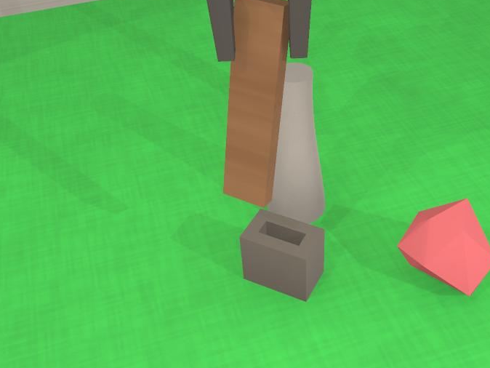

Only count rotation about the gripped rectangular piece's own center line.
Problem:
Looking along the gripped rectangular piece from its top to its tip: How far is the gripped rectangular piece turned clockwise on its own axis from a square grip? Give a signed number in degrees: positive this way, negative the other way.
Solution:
27.2
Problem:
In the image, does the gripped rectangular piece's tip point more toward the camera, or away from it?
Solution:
Away
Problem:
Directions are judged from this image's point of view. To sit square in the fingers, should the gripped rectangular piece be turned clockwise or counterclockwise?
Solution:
Counterclockwise
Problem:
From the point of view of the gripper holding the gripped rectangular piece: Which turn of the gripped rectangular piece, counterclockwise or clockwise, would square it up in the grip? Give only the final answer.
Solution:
Counterclockwise
